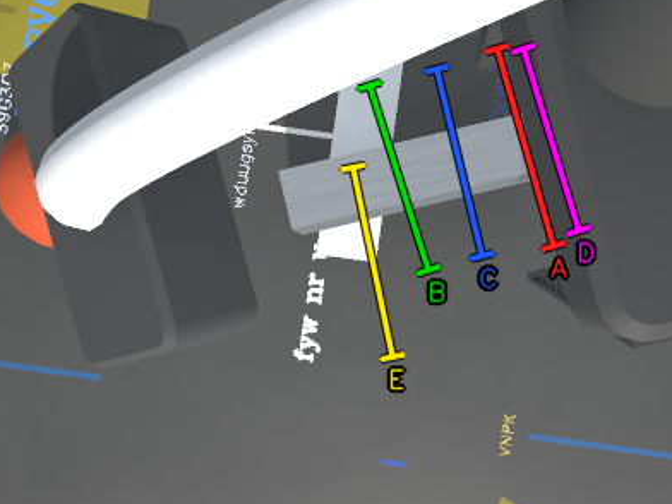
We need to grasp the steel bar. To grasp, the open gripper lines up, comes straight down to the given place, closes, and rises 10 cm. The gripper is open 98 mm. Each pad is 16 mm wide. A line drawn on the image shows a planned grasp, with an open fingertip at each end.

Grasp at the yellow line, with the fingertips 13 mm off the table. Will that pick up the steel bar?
No
